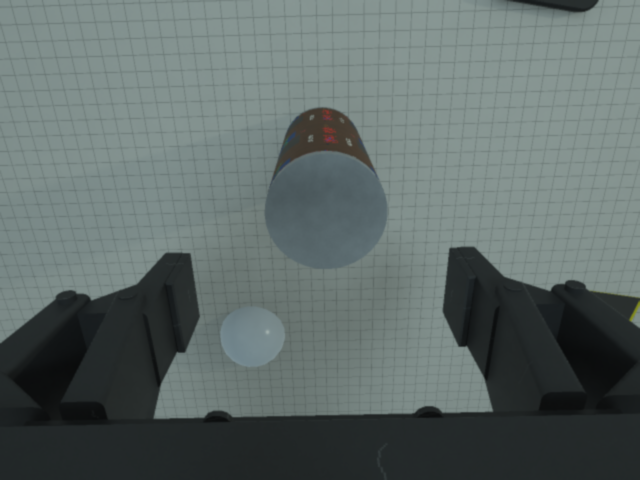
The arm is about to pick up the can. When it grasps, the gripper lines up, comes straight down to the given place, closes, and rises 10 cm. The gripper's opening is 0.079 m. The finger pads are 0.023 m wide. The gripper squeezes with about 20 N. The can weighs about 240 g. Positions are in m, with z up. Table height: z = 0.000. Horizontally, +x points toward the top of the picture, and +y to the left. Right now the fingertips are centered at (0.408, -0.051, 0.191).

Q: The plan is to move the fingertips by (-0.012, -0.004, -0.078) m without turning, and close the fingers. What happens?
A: It's held firmly, and lifts cleanly.
